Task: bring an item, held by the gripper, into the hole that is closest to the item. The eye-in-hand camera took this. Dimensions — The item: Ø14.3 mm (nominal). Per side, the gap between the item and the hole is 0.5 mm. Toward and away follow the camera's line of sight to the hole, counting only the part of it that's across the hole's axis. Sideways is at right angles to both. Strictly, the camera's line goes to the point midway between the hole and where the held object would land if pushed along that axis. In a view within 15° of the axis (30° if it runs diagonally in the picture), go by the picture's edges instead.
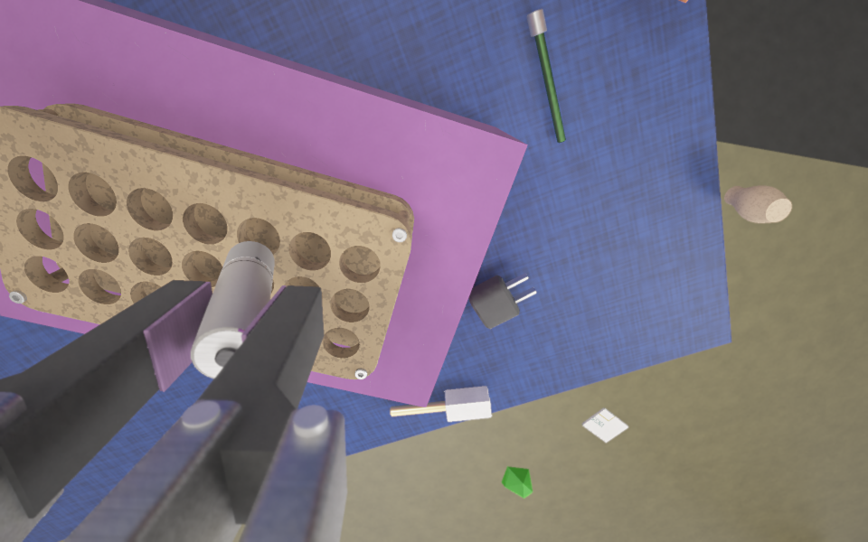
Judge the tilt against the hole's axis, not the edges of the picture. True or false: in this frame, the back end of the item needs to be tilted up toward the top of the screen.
True

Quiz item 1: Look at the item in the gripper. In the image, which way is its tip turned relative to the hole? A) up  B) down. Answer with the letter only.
A

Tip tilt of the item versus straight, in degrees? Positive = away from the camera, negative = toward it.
+12°

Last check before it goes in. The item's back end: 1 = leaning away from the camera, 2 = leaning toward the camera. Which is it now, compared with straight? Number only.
2

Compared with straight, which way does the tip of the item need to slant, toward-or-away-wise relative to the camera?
Toward the camera

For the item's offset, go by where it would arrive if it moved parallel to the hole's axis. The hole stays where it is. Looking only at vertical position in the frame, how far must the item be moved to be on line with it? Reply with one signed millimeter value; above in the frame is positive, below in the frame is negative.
+3.8 mm

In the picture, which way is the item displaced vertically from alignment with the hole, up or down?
Down
